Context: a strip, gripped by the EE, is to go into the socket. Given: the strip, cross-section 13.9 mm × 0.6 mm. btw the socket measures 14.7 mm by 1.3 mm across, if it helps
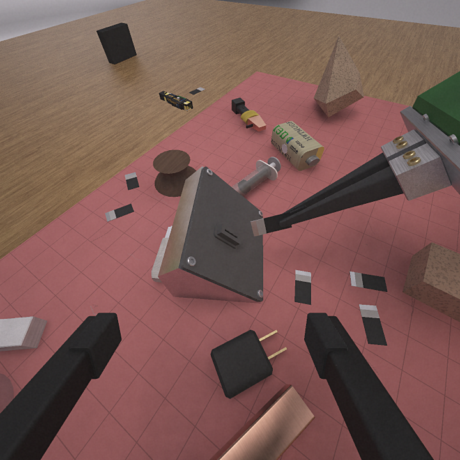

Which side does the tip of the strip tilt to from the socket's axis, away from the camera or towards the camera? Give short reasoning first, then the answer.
If it were straight, the strip would be seen about 58° from end-on
It's seen about 90° from end-on
Its back end leans 90 - 58 = 32° away from the camera, so its tip points towards the camera
=> towards
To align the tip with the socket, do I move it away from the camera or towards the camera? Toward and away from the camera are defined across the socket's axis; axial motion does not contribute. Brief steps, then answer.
Tip at [252, 229], socket at [231, 233]
Gap along the axis ≈ 17.2 mm
Pushed straight in, it lands at [235, 236]
Its miss has a component of 3.0 px away from the camera
Scale that way ≈ 0.74 px/mm
Offset = 3.0 / 0.74 = 4.1 mm
=> towards
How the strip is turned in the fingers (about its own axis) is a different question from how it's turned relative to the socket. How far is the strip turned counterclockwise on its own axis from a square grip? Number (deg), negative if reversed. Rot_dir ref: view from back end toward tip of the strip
-4
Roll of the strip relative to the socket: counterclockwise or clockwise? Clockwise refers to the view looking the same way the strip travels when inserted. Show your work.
Across its tip, its midline runs from [250, 221] to [254, 236]
Matched to the socket, that would run from [250, 223] to [253, 234]
So it's rolled about 17° clockwise
=> clockwise
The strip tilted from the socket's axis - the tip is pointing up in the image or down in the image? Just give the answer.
up
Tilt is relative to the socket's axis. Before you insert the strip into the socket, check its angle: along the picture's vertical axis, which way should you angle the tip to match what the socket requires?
Down
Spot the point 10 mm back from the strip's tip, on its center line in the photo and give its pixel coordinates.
[265, 226]
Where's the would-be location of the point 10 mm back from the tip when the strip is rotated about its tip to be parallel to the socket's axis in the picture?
[262, 224]
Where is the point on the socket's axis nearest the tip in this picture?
[247, 226]
